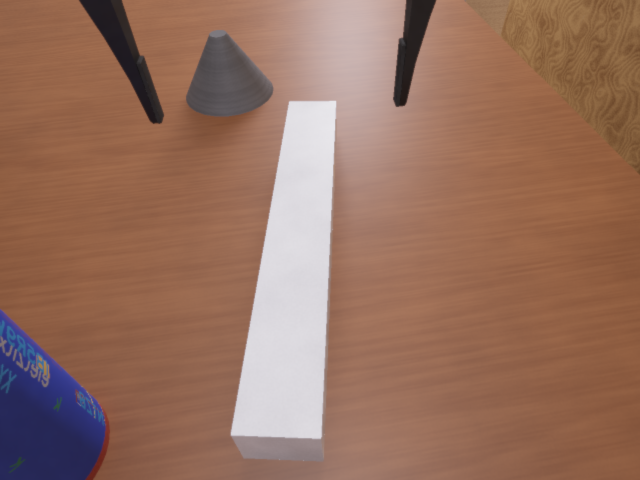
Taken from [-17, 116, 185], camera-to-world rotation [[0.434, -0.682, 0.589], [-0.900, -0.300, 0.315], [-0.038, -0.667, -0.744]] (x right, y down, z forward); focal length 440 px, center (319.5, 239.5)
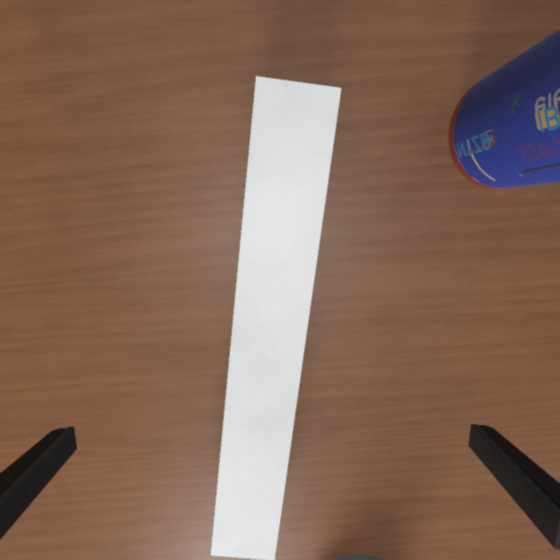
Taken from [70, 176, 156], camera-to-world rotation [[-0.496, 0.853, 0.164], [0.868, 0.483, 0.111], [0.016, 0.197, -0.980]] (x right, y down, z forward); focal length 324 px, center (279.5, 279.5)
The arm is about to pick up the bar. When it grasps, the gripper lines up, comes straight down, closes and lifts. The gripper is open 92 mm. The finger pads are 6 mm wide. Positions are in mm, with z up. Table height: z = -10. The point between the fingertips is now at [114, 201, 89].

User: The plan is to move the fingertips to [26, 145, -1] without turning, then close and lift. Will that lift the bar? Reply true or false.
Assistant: false

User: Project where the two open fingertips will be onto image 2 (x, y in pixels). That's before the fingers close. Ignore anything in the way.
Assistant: [158, 90] and [366, 92]

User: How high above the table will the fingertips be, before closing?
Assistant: 9 mm

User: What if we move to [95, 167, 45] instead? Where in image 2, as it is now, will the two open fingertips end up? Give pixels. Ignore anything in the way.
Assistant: [81, 266] and [348, 266]

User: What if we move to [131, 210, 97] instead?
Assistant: [58, 538] and [475, 533]
